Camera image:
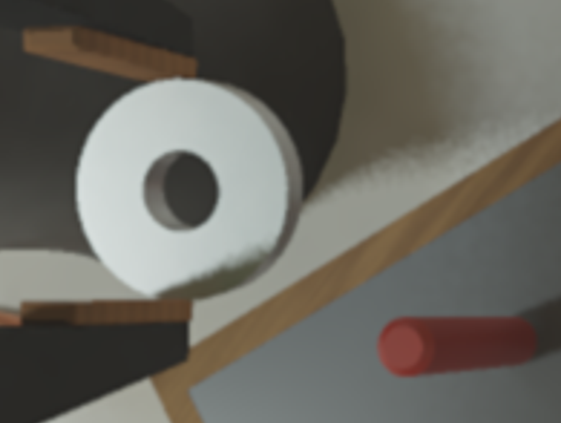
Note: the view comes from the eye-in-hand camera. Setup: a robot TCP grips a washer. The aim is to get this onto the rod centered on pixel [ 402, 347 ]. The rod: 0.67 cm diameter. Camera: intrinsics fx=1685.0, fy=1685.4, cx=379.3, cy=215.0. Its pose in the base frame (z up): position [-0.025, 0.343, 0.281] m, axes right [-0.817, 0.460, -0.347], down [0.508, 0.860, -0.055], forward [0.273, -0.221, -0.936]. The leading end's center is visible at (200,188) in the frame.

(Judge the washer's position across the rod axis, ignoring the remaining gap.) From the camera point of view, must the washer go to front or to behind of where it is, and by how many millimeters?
To front, 5.9 mm
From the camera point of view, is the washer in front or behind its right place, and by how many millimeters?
Behind, 5.9 mm
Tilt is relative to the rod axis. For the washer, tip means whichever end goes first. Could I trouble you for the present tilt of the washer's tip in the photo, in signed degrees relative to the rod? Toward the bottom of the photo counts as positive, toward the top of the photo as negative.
-6°
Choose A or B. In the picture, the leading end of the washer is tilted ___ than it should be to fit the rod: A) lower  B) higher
B
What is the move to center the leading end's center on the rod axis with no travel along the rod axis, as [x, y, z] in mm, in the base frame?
[2.9, 15.3, 0.0]
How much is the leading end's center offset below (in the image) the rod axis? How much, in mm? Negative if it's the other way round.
-14.4
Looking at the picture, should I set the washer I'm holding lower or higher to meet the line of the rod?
lower
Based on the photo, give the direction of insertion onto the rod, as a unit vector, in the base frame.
[0.00, 0.00, -1.00]
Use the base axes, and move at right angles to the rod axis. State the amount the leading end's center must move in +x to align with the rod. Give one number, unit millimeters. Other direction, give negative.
2.9
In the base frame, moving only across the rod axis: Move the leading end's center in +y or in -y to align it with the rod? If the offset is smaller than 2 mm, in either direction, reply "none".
+y
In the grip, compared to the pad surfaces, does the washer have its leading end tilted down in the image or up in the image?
Up
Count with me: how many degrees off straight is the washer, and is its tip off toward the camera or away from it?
7 degrees, away from the camera.
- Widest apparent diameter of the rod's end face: 42 px
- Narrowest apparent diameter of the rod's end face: 39 px
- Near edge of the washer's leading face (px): (303,191)
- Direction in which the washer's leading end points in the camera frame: [0.24, -0.06, 0.97]
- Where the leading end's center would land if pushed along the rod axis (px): (359,213)
